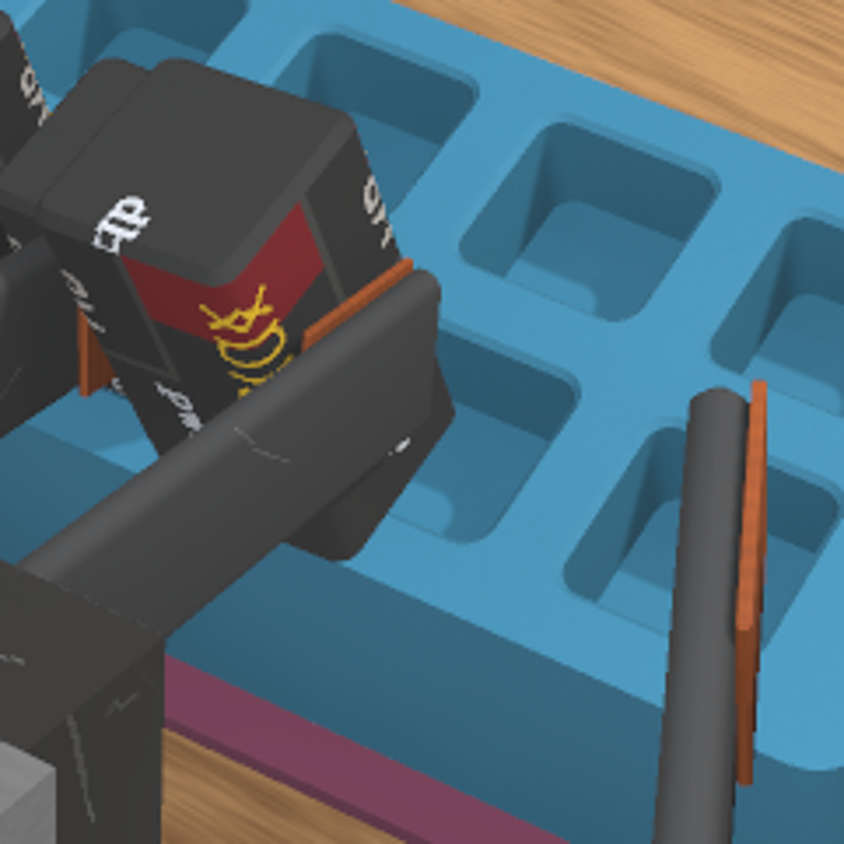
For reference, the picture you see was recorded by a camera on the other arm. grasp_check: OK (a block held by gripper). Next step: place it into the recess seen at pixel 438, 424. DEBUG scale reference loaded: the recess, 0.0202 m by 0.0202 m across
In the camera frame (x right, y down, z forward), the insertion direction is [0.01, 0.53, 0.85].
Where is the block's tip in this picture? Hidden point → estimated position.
[320, 457]

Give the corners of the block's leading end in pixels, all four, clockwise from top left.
[294, 358], [451, 416], [347, 562], [187, 498]

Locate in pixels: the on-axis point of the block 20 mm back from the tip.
[257, 313]

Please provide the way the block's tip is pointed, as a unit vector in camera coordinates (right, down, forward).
[0.08, 0.57, 0.82]

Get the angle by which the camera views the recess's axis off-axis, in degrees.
35.5

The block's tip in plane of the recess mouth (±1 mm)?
No

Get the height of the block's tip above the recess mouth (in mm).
12.4

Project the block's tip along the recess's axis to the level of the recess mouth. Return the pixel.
[344, 531]

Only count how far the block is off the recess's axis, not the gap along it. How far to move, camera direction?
8.8 mm away from the camera.

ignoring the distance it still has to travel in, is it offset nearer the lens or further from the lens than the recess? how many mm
nearer the lens, 8.8 mm

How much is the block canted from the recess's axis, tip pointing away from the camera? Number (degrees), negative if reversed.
-4.0

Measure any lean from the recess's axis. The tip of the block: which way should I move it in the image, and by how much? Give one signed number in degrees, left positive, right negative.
3.2°

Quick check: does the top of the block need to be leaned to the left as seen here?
No.

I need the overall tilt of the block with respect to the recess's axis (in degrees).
5.1
